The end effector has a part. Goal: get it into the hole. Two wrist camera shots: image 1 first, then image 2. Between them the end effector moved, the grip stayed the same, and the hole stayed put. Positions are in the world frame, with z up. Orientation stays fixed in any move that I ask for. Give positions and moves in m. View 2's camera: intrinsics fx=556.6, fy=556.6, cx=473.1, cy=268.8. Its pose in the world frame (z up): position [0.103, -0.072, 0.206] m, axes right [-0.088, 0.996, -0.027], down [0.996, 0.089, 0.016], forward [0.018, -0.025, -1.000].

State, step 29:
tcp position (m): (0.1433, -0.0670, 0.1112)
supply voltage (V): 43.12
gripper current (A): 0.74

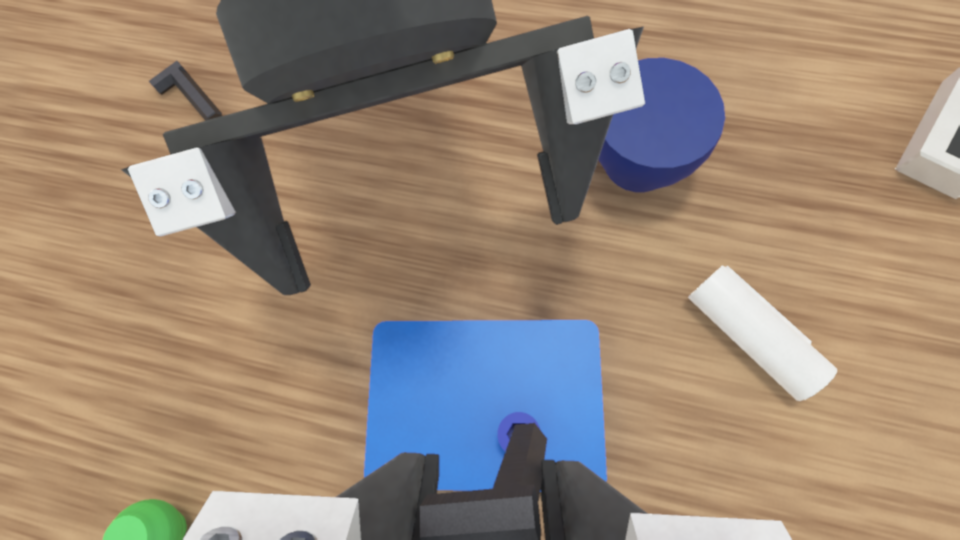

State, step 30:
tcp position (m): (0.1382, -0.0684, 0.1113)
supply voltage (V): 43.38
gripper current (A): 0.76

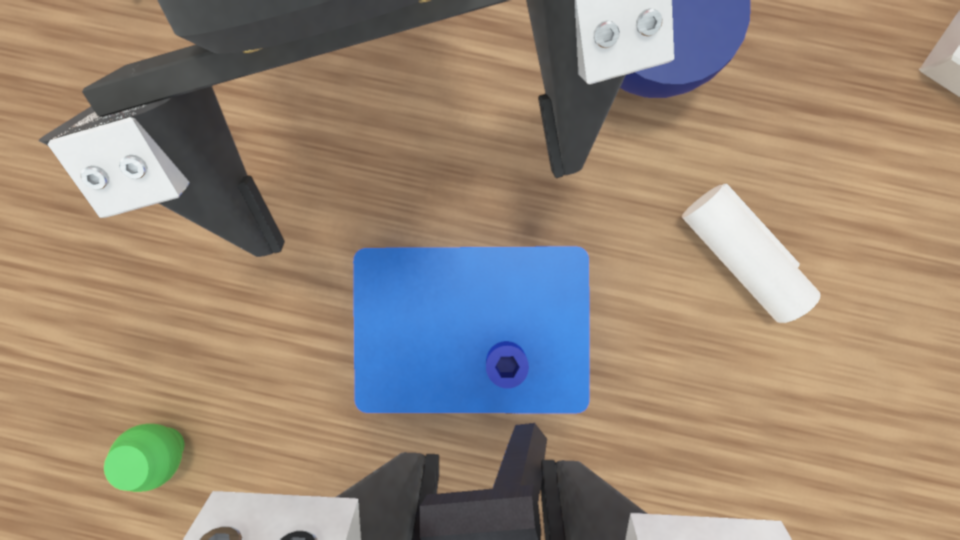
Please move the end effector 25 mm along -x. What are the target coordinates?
(0.1132, -0.0684, 0.1113)
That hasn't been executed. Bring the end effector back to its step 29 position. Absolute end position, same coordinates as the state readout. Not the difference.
(0.1433, -0.0670, 0.1112)
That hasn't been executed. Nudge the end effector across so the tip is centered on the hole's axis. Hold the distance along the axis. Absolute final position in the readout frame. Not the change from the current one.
(0.1368, -0.0704, 0.1113)
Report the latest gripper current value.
0.76 A
